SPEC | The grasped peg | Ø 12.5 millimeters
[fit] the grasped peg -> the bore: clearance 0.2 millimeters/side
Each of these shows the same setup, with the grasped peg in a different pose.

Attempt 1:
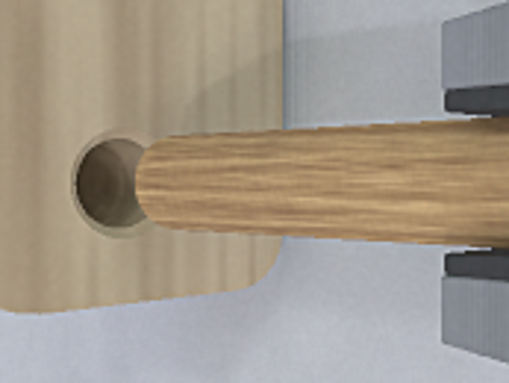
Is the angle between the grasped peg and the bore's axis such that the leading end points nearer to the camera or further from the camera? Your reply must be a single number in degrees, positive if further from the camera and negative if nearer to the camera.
0
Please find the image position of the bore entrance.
[125, 183]
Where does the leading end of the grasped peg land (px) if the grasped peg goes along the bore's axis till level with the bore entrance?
[126, 182]

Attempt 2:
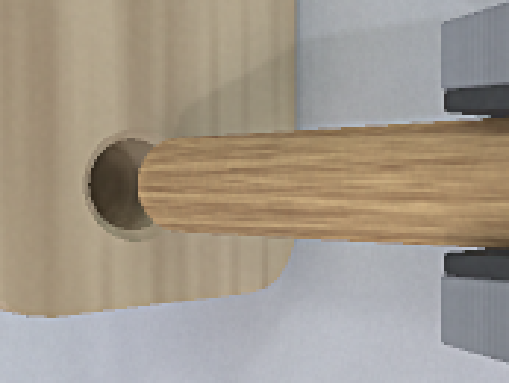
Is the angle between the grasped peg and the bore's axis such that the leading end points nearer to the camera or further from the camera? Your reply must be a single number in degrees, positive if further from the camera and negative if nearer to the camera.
0
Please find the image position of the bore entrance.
[139, 184]
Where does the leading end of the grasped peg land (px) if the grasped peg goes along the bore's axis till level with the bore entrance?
[140, 184]

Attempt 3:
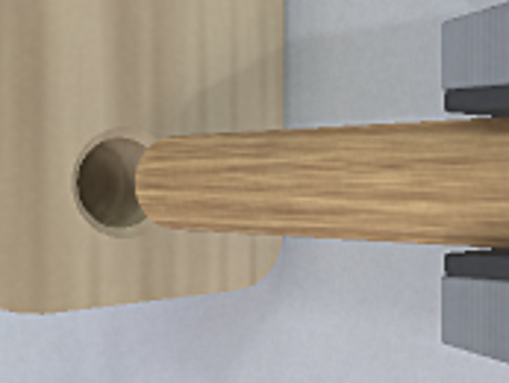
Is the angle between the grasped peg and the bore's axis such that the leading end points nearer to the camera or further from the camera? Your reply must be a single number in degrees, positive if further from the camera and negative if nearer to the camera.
0
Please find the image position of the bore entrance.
[127, 182]
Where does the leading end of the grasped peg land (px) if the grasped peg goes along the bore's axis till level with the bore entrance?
[128, 182]

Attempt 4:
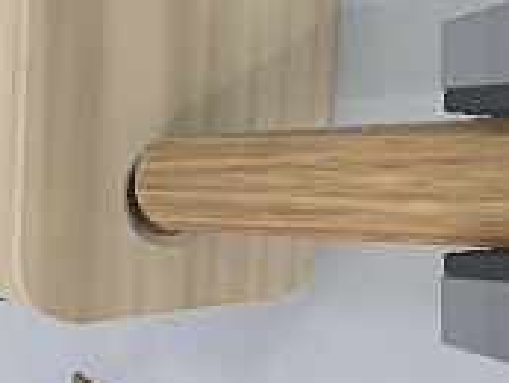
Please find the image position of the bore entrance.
[175, 192]
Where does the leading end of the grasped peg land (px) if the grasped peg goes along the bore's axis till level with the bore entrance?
[153, 179]

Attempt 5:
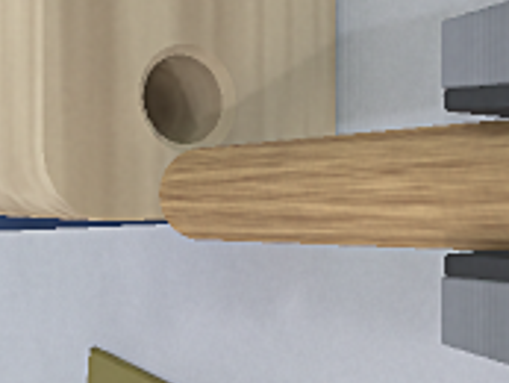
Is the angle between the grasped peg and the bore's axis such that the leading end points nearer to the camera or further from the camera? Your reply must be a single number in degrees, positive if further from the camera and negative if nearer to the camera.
4
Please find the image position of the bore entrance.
[190, 99]
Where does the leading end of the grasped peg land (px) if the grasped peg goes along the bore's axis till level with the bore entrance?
[174, 193]

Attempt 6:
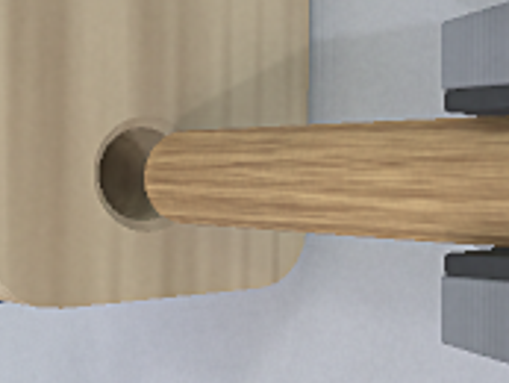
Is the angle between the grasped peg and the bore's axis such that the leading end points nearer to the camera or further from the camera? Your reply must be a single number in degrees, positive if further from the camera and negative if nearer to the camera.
2
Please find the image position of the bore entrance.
[149, 174]
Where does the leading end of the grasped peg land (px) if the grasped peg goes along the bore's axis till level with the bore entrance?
[162, 177]

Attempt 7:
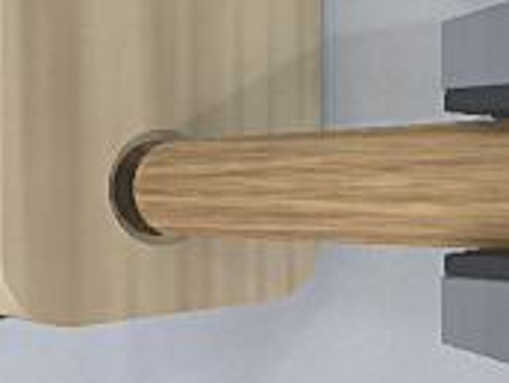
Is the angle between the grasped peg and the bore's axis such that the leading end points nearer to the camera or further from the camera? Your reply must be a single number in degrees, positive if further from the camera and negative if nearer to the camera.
0
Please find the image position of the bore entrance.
[164, 187]
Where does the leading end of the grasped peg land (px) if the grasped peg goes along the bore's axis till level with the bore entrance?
[164, 188]

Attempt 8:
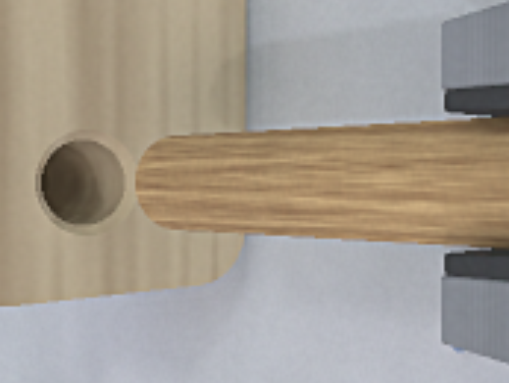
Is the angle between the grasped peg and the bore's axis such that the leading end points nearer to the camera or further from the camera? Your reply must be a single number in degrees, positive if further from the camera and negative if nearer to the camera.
0
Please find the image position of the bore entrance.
[89, 182]
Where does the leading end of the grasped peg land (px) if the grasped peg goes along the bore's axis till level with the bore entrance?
[89, 182]
